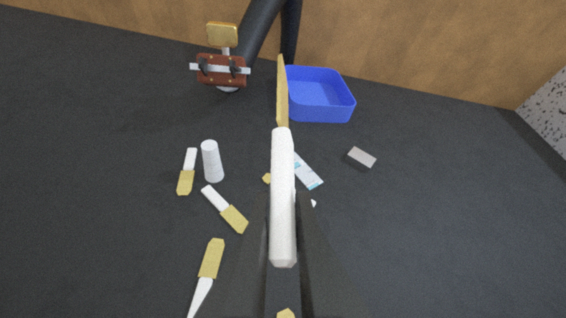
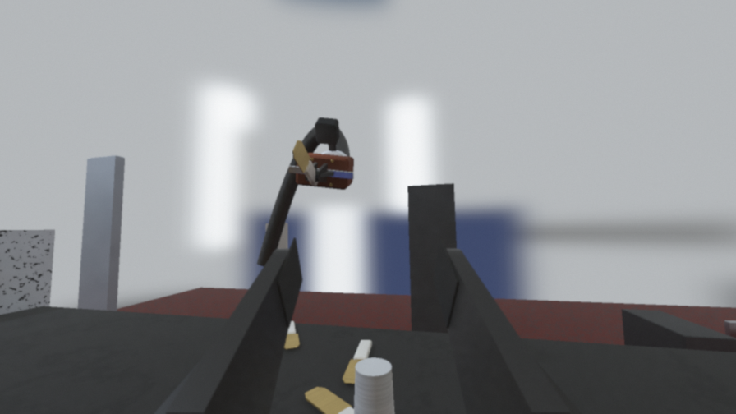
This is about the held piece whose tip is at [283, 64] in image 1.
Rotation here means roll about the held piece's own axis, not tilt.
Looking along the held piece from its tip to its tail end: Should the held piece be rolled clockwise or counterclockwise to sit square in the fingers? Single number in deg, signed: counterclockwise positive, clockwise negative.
10.2
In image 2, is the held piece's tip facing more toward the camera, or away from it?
Toward
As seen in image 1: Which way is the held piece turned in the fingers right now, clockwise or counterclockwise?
Counterclockwise
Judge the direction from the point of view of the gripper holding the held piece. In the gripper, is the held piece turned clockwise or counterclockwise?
Counterclockwise
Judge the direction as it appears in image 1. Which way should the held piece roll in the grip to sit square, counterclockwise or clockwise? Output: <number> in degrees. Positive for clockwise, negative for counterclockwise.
10.2
